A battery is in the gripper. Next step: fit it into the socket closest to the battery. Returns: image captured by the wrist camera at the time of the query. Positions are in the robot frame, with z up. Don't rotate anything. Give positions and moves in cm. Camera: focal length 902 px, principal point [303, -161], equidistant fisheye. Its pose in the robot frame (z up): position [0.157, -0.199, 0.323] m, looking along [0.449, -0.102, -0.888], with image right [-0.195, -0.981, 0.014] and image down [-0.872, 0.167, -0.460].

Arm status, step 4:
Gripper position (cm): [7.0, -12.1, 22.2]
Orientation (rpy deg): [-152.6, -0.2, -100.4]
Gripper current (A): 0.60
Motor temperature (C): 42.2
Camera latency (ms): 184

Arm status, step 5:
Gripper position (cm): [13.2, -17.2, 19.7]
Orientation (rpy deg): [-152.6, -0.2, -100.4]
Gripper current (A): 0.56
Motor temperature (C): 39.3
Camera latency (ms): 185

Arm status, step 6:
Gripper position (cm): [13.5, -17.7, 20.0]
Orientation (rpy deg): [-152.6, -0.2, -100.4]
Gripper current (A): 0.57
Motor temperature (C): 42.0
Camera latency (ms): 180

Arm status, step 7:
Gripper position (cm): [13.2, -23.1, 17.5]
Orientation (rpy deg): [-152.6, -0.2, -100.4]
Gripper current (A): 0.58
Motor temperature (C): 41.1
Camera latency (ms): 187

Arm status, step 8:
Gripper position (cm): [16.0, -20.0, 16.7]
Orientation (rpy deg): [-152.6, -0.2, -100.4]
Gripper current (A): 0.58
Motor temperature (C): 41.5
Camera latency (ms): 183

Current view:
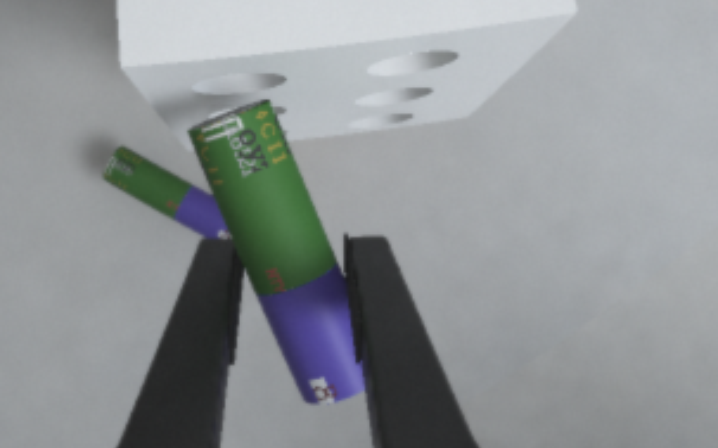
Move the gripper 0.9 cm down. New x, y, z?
[16.0, -20.0, 15.8]
